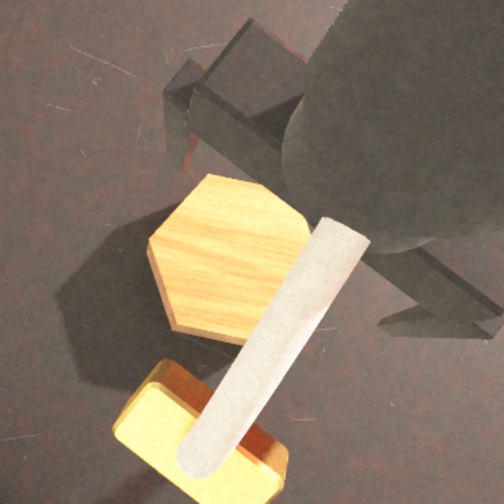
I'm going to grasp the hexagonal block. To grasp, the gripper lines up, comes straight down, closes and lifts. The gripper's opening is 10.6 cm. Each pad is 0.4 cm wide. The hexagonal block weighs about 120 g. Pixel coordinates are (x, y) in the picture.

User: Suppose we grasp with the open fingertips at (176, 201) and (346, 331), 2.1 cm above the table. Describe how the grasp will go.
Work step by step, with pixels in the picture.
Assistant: Way in: clear.
The fingers overlap it by 2.1 cm from their tips.
Width at the pads: 7.4 cm
Once gripped, the pads press on it about 5° from head-on.
Weight: about 120 g
Center of mass: (231, 263), 0.8 cm horizontally from the middle of where it's gripped
The pads can hold that.
Answer: It's held firmly, and lifts cleanly.
